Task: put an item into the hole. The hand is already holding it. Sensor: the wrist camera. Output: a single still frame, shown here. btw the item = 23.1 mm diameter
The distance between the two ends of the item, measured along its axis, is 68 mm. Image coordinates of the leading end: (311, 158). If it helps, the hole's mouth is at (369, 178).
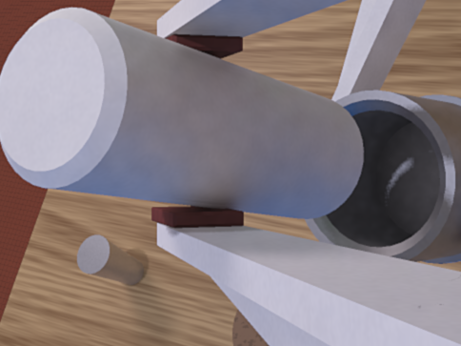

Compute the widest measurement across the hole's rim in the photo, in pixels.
138

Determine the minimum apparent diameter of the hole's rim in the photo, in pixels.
124

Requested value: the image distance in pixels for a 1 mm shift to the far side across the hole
4.6

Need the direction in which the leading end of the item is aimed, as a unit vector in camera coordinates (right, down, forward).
[0.59, 0.15, 0.79]

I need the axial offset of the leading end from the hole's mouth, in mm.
15

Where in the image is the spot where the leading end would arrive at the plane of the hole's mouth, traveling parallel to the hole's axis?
(351, 159)

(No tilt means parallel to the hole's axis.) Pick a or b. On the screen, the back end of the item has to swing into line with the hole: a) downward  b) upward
a

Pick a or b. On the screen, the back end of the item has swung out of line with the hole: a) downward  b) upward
b

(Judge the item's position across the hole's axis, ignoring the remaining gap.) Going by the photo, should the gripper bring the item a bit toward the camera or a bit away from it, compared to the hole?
A bit toward the camera, 4 mm.

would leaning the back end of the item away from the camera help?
yes

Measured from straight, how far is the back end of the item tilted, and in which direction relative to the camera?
3°, toward the camera
